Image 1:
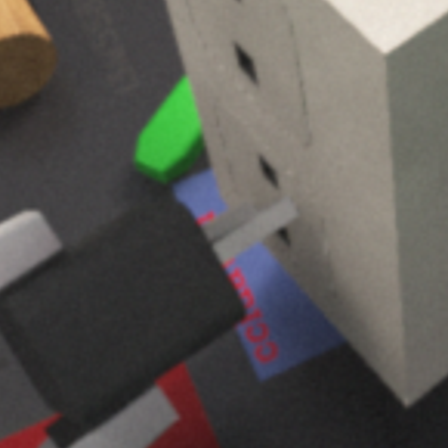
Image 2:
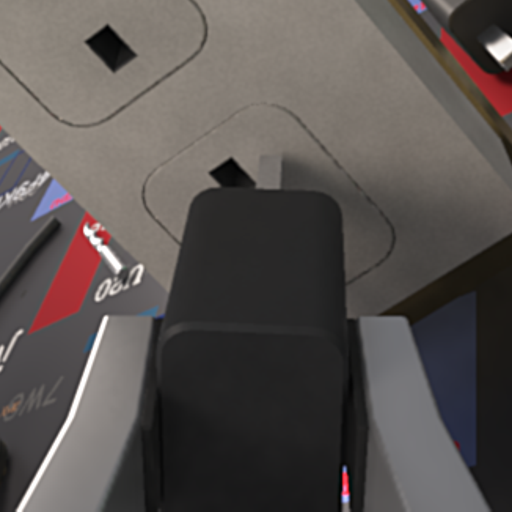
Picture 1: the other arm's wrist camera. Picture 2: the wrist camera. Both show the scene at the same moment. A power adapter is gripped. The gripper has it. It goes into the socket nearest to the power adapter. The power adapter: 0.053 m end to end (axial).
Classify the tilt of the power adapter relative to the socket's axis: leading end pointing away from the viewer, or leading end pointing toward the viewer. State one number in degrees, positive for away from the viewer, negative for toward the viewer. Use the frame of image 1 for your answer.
4
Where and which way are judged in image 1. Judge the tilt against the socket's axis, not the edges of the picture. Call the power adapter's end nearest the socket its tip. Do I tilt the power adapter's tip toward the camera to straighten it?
Yes.
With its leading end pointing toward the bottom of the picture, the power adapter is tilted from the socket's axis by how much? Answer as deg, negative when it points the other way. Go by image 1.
3
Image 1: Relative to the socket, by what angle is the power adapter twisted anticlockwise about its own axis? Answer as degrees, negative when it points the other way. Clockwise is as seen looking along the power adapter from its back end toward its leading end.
-39
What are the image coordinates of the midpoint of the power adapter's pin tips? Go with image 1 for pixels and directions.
[270, 206]
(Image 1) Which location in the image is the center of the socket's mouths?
[275, 202]
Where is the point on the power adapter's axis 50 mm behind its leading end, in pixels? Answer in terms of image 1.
[44, 351]
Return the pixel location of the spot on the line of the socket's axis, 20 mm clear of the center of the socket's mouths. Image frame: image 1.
[191, 262]
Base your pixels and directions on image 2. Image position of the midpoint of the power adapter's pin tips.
[270, 221]
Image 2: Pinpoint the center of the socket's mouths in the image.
[270, 218]
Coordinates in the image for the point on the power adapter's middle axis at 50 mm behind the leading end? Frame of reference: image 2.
[252, 428]
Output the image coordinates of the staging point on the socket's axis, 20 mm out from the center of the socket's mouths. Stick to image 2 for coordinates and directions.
[271, 292]
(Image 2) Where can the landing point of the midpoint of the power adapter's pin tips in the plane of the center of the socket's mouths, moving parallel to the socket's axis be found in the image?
[270, 218]
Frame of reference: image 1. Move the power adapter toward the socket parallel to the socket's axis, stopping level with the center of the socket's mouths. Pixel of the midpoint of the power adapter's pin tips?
[275, 202]
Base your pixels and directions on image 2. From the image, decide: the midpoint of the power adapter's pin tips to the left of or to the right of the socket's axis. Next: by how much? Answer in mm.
0 mm
